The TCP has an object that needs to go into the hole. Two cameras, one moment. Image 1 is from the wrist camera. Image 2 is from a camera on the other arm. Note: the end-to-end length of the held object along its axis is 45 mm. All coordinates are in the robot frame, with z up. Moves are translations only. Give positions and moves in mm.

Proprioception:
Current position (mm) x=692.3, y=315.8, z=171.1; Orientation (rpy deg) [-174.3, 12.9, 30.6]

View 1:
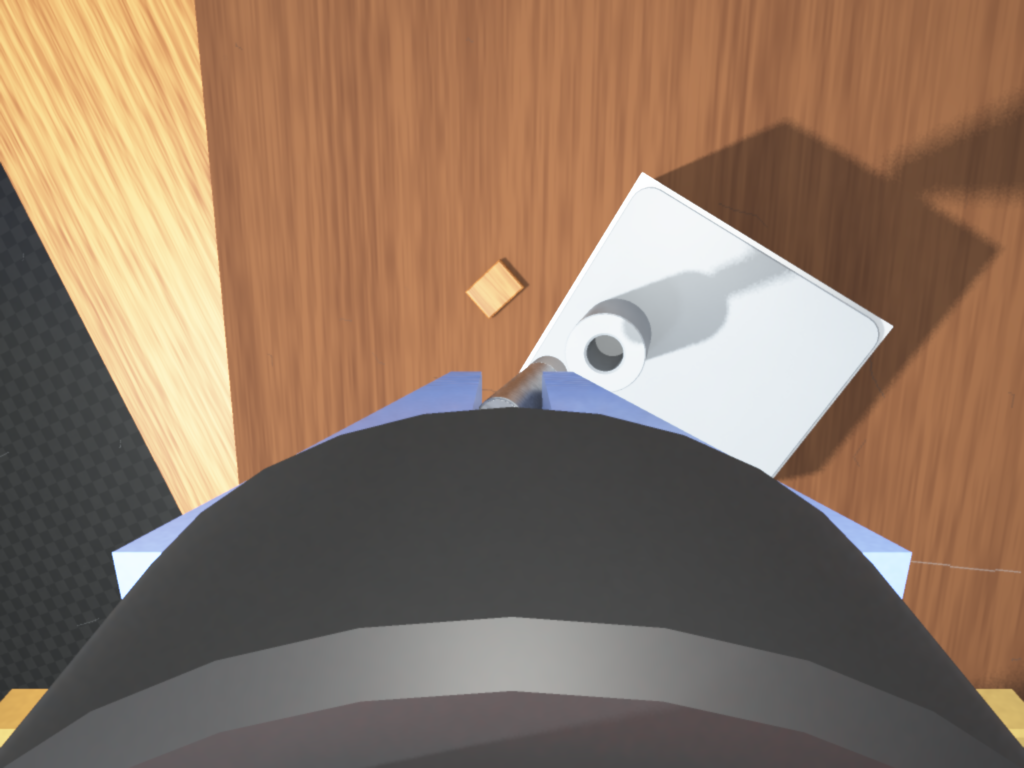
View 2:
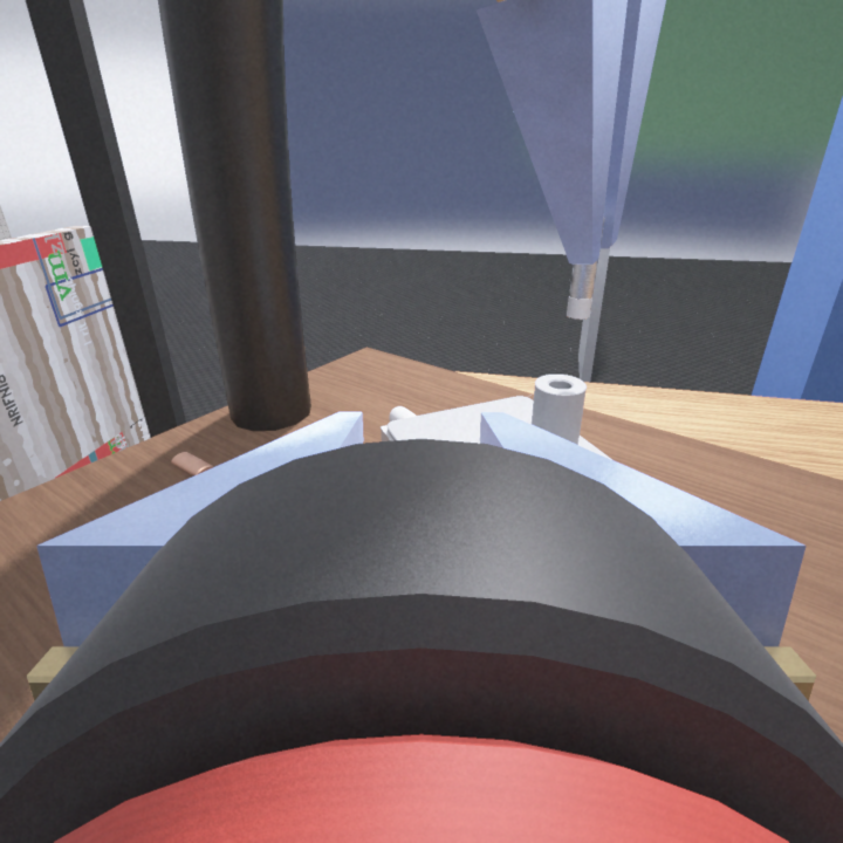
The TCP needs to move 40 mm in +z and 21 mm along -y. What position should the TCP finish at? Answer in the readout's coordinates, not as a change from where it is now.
x=692.3, y=294.8, z=211.1
